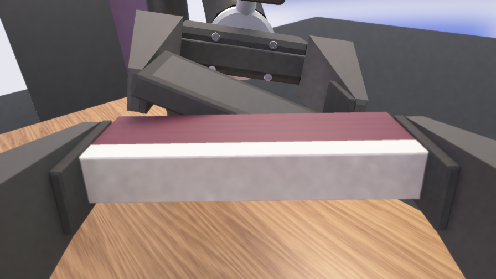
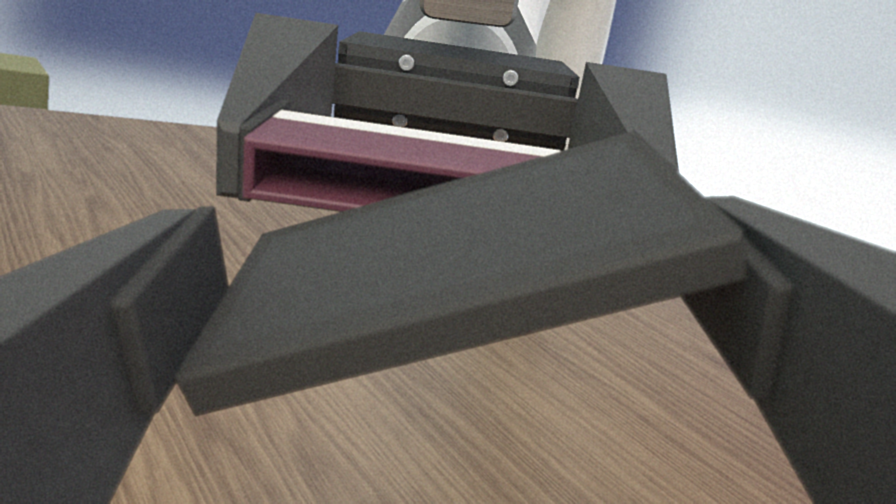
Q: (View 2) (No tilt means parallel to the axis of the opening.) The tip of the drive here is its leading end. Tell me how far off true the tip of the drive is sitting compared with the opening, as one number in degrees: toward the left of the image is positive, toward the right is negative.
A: 2.1°
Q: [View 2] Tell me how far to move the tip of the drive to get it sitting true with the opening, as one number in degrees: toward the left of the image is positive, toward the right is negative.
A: -2.1°
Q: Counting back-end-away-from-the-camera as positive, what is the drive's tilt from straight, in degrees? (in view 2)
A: 1.8 degrees
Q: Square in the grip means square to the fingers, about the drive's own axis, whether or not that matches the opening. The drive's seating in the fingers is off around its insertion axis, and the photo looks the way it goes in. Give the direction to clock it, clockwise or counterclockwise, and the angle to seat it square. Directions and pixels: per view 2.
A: clockwise, 14.5°
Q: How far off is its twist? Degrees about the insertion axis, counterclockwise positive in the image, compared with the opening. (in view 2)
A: +24.0
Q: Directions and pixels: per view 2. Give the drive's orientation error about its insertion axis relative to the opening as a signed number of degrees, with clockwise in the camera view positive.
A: -24.0°
